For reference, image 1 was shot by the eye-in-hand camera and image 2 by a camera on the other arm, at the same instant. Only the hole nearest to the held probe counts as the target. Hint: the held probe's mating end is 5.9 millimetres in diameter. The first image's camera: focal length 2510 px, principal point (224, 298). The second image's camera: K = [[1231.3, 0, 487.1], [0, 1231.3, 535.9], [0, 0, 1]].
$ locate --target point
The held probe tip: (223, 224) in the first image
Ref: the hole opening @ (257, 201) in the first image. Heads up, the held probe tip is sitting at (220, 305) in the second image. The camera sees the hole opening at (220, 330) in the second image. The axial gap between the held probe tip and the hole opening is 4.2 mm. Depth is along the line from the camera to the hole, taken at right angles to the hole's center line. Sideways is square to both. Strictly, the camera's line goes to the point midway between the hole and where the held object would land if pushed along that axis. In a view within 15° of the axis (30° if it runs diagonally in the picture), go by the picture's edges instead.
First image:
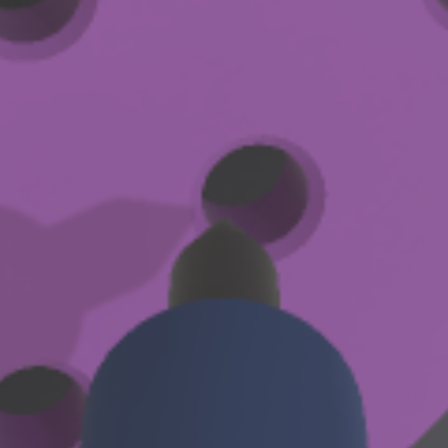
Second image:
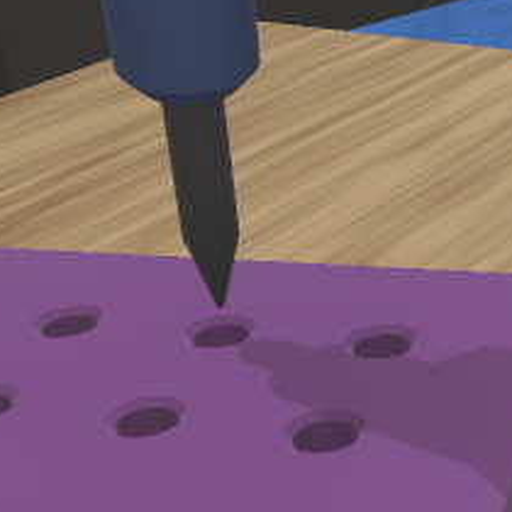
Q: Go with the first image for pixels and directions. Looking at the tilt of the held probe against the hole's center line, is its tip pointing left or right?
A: right
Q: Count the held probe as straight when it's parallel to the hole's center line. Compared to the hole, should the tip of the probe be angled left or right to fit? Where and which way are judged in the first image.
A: Left.
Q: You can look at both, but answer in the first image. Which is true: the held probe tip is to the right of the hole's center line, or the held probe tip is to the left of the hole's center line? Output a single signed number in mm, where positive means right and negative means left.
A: -2.4
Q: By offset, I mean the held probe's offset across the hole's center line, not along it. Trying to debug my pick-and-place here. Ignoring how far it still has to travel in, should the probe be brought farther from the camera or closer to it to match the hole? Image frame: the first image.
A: Farther
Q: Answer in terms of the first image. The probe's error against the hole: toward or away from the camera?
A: Toward
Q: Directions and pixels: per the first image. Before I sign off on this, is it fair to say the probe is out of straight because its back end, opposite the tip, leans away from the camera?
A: No
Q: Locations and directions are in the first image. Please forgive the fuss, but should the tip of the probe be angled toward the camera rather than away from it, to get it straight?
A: Yes
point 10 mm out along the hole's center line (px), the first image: (291, 264)
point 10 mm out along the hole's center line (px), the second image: (203, 246)
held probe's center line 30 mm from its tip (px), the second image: (183, 28)
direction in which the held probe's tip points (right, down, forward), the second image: [-0.04, 0.71, 0.70]
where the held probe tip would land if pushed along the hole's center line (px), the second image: (227, 340)
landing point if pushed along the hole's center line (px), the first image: (211, 199)
